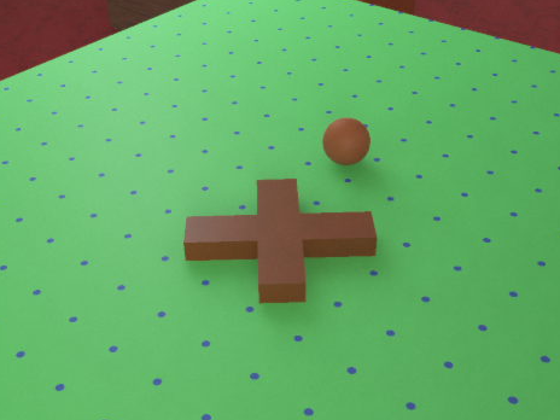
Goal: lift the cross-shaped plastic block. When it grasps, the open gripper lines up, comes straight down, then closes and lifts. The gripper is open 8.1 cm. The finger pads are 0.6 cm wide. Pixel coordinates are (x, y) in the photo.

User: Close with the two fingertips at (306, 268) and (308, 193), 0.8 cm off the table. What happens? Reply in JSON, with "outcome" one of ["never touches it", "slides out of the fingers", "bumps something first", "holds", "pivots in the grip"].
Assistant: {"outcome": "bumps something first"}
